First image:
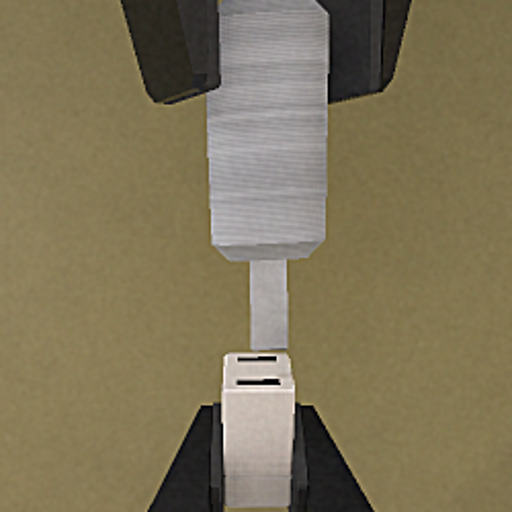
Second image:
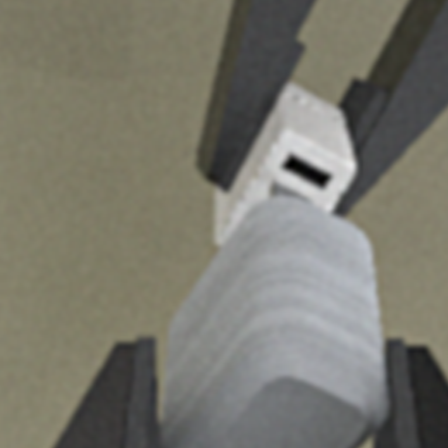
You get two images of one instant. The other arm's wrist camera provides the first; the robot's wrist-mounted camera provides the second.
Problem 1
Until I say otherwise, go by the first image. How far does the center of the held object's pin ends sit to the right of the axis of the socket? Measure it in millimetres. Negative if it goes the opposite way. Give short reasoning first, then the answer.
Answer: Leading end at (268, 343), socket at (257, 370)
Gap along the axis ≈ 4.5 mm
Pushed straight in, it lands at (268, 366)
Its miss has a component of 10.5 px to the right
Scale that way ≈ 5.37 px/mm
Offset = 10.5 / 5.37 = 2.0 mm
Answer: 2.0
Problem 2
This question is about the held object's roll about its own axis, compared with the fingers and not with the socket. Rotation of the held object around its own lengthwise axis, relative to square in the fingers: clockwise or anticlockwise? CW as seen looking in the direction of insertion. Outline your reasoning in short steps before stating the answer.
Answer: Across its leading end, its midline runs from (251, 343) to (285, 342)
Square in the fingers, that would run from (253, 345) to (283, 341)
So it's rolled about 30° clockwise
Answer: Clockwise
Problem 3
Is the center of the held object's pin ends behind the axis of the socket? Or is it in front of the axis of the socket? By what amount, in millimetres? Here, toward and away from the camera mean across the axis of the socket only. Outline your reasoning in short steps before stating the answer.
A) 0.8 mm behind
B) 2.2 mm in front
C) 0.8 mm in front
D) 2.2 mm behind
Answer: The first image: leading end at (268, 343), socket at (257, 370)
The second image: leading end at (266, 225), socket at (284, 207)
Let g be the gap along the axis, d the offset away from the first image's camera, and s the offset to the right in the first image
s ≈ 1.9 mm
In the first image it looks 4.9 mm out along the axis: 0.94 g + 0.33 d = 4.9
In the second image it looks -2.9 mm across the axis (right is positive): -0.64 d - 0.77 s = -2.9
Solving: g = 4.4 mm, d = 2.2 mm
Answer: D
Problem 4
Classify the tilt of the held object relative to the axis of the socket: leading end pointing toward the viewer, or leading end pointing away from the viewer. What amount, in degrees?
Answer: Toward, 7°
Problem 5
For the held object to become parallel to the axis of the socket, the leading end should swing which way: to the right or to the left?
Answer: Left
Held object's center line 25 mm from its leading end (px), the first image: (266, 197)
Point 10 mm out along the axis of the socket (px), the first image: (258, 316)
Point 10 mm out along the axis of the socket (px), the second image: (287, 236)
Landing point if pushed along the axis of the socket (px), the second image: (265, 212)
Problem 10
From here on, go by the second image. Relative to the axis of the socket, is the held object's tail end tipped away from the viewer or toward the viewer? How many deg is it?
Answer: Away, 6°
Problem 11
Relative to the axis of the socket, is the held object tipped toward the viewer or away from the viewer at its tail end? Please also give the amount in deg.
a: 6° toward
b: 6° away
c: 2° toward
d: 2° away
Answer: b
